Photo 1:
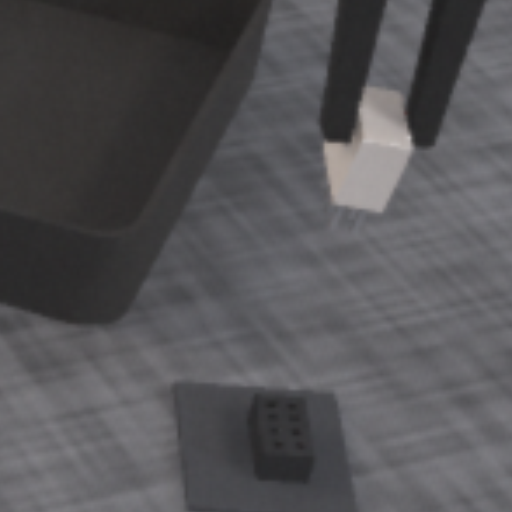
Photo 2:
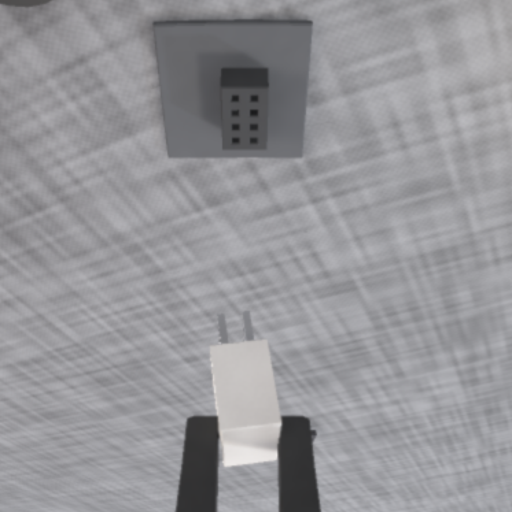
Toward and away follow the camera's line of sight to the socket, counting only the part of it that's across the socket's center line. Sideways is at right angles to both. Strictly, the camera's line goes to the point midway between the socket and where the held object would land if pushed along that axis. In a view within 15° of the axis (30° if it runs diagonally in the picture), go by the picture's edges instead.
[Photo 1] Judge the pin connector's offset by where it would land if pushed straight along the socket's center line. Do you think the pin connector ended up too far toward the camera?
Yes

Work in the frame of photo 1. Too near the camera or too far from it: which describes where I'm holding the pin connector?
Too near the camera.

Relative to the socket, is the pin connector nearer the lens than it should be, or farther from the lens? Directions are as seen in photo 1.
Nearer

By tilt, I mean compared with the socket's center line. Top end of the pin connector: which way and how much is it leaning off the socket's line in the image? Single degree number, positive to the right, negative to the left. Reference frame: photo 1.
8°

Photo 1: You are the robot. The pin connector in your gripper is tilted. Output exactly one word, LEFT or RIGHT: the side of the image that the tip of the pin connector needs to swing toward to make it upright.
RIGHT

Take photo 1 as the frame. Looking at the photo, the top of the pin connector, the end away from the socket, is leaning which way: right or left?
right

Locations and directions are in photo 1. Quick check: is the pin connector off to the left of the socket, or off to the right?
It's off to the left.
